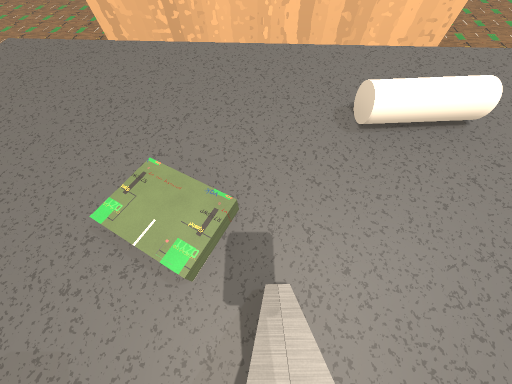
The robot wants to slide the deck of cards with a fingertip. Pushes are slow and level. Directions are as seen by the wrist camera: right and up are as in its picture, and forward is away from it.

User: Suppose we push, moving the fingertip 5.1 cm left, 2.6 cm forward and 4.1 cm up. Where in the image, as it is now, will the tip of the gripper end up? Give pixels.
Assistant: (204, 218)

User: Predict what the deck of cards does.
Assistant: It slides, and turns counterclockwise by about 10° (seen from above).

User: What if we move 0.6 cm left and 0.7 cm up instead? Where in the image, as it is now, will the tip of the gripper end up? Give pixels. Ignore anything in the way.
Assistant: (268, 280)

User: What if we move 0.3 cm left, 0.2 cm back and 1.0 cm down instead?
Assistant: (272, 308)

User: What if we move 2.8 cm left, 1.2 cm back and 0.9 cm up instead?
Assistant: (230, 284)
